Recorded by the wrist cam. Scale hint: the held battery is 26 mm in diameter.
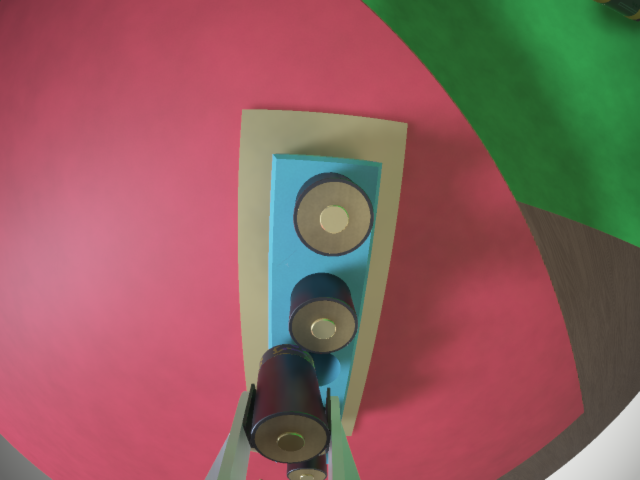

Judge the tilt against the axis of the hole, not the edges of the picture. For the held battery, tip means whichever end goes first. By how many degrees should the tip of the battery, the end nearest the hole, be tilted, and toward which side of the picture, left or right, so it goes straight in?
4.3° to the right

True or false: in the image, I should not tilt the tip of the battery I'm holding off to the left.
True

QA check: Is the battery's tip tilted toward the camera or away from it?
The tip is tilted 12.3° away from the camera.

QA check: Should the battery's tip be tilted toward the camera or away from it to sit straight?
The tip should be tilted 12.3° toward the camera.

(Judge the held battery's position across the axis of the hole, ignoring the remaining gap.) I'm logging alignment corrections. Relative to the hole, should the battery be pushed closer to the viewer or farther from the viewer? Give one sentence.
It should be pushed farther from the viewer.

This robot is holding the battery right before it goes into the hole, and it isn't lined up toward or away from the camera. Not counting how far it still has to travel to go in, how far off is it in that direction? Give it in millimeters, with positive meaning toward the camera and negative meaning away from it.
+6.5 mm

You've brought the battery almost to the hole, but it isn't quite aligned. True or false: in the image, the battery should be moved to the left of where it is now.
False

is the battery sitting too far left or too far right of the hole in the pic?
too far left

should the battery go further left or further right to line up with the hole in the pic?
further right
